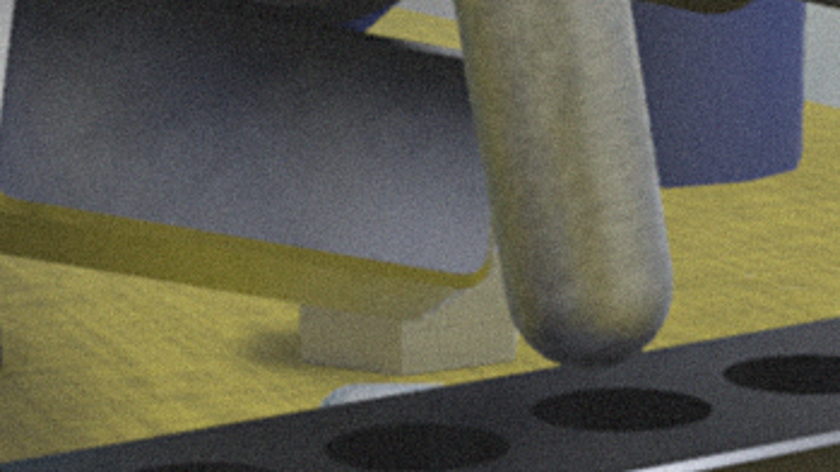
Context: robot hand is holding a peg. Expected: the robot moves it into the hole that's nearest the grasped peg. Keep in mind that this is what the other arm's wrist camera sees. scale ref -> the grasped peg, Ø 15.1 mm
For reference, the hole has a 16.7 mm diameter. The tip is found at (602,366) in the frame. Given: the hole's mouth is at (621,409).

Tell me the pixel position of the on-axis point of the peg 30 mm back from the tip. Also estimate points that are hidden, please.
(547,37)
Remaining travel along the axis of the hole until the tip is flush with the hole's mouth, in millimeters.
4.3 mm
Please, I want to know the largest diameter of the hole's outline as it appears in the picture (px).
183 px
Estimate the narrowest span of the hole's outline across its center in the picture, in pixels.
44 px
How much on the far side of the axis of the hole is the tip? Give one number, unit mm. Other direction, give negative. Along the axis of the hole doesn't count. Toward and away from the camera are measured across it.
-0.9
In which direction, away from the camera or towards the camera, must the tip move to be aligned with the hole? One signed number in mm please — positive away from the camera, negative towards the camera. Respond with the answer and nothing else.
0.9
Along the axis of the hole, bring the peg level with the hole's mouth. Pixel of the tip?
(601,411)
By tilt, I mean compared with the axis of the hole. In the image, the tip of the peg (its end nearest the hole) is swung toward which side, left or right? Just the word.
right
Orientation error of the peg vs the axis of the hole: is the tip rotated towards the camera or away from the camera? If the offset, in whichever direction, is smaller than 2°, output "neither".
neither
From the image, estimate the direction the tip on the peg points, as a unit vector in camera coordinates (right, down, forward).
[0.21, 0.93, 0.29]
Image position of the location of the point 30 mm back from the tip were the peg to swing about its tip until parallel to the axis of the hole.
(607,31)
